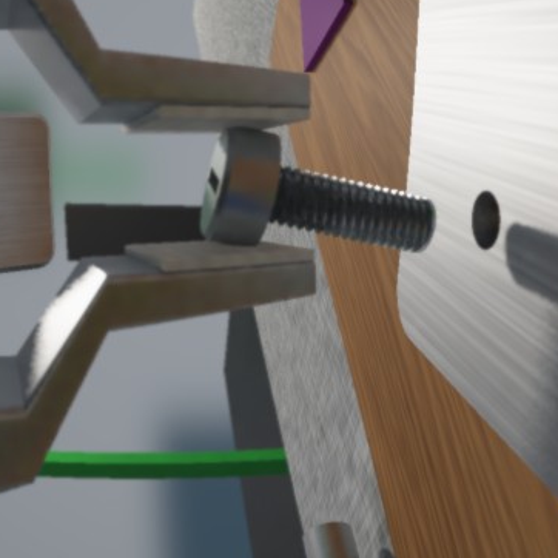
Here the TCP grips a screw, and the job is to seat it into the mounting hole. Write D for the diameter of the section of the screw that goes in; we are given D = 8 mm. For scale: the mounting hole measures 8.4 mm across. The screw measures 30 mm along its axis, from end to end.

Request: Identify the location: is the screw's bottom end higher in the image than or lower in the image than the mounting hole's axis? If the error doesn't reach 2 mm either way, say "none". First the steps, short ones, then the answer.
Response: Leading end at [423, 226], mounting hole at [485, 220]
Gap along the axis ≈ 8.3 mm
Pushed straight in, it lands at [475, 225]
Its miss has a component of 5.6 px toward the bottom of the picture
Scale that way ≈ 7.08 px/mm
Offset = 5.6 / 7.08 = 0.8 mm
=> none
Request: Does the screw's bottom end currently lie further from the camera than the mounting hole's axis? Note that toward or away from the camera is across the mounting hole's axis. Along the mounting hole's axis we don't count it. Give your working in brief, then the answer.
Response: Leading end at [423, 226], mounting hole at [485, 220]
Gap along the axis ≈ 8.3 mm
Pushed straight in, it lands at [475, 225]
Its miss has a component of 10.1 px further from the camera
Scale that way ≈ 3.41 px/mm
Offset = 10.1 / 3.41 = 3.0 mm
=> yes
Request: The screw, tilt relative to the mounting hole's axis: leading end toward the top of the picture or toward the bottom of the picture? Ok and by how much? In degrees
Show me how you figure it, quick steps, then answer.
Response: Leading end at [423, 226]
20 mm back along its center line: [287, 196]
If it were straight, that would be at [283, 225]
The difference has a component of 29.0 px toward the top of the picture
At about 7.69 px/mm, that's 29.0 / 7.69 = 3.8 mm
Its back end leans asin(3.8 / 20) = 11° that way, so its leading end points toward the bottom of the picture
=> down, 11°
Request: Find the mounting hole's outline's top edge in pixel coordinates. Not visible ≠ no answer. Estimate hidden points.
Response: [485, 190]
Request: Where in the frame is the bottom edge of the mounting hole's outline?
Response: [485, 250]
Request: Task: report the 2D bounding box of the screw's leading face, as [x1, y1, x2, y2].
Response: [410, 199, 437, 253]
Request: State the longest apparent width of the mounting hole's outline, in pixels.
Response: 60 px
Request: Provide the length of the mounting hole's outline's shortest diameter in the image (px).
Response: 29 px
